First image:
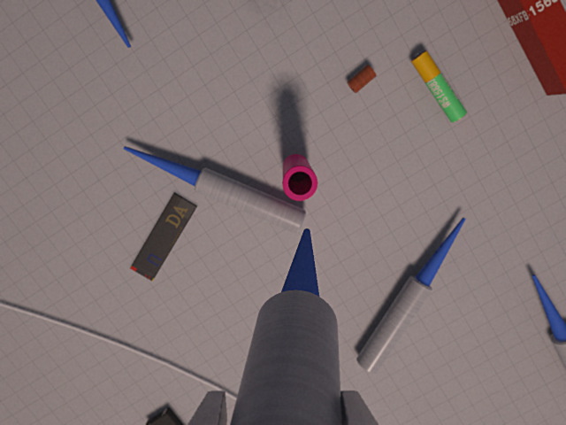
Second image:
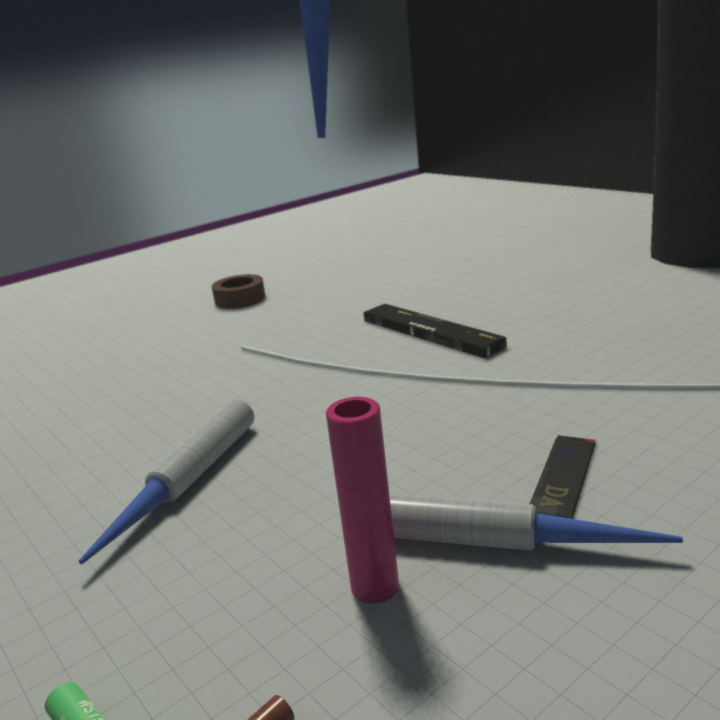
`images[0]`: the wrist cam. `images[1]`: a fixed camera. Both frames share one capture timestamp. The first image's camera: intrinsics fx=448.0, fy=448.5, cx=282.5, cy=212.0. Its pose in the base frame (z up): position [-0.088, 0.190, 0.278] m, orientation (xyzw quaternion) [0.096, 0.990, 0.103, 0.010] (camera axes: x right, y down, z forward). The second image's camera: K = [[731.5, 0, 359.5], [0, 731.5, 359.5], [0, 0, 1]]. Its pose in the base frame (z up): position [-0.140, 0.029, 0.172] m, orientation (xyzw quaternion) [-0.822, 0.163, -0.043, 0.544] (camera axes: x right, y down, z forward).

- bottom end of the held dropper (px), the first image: x=306, y=231
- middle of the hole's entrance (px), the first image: x=300, y=183
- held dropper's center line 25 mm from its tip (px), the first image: x=302, y=270
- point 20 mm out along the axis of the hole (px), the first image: x=301, y=190
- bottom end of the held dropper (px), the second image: x=321, y=138
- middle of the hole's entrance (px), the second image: x=352, y=408
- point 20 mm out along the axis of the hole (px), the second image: x=345, y=348
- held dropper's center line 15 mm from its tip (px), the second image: x=318, y=77
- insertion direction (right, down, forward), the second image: [0.11, 0.91, 0.40]
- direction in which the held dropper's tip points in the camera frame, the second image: [0.03, 0.96, 0.27]
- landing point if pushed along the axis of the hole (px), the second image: x=354, y=403
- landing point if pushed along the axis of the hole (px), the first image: x=298, y=189
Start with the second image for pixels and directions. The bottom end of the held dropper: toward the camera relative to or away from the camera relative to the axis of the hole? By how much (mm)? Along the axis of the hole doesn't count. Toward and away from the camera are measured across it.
3.0 mm away
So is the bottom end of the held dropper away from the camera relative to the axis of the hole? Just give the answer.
yes
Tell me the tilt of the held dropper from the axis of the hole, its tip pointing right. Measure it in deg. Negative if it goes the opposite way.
-5
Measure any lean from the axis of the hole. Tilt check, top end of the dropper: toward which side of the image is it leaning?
Right
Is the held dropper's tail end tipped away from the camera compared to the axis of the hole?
yes
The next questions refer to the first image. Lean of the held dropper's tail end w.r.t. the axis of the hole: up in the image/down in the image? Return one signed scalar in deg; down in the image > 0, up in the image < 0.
8
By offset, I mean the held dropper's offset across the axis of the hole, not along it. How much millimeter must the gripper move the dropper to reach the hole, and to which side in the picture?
0.9 mm to the right
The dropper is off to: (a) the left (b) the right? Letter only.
a
